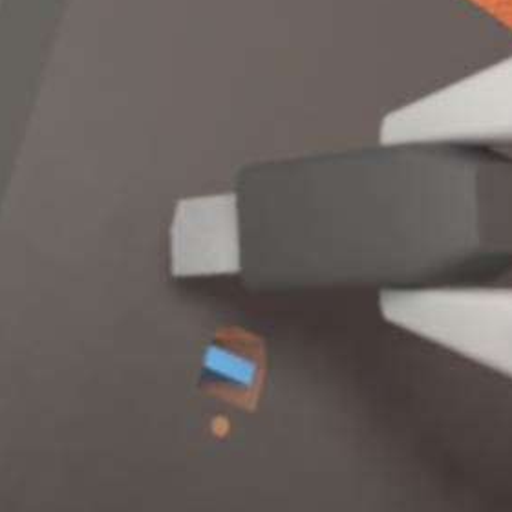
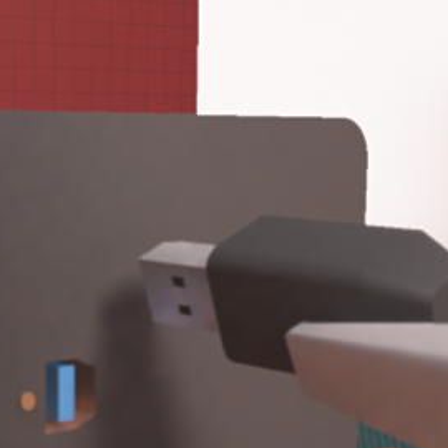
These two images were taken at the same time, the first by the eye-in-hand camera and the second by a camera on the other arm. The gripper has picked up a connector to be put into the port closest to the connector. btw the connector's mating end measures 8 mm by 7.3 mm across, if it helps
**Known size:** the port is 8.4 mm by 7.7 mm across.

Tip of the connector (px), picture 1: (200, 238)
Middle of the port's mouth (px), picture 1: (235, 365)
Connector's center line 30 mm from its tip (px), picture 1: (436, 214)
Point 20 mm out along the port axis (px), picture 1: (369, 372)
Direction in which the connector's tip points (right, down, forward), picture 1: [-0.71, 0.07, 0.70]
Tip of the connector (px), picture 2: (165, 276)
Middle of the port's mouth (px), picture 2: (70, 394)
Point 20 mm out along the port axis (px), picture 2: (192, 420)
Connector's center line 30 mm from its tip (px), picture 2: (387, 308)
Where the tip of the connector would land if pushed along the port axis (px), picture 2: (128, 272)
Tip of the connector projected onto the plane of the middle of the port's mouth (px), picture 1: (161, 239)

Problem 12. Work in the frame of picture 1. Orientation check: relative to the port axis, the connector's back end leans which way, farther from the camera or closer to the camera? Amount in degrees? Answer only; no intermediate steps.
Farther, 3 degrees

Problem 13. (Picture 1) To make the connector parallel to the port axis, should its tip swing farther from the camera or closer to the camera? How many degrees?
Farther, 3 degrees

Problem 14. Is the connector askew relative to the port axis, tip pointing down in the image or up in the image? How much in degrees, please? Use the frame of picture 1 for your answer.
Down, 3 degrees

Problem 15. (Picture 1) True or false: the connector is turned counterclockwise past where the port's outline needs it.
True

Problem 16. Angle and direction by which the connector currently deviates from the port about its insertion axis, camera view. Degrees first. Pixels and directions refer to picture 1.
22° counterclockwise

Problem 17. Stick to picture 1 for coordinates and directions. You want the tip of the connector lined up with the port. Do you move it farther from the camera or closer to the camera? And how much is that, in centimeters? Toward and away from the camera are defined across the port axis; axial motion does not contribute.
Farther, 1.00 cm

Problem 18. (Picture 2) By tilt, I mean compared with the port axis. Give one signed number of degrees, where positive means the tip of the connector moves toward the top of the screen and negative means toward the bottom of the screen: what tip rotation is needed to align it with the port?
-2
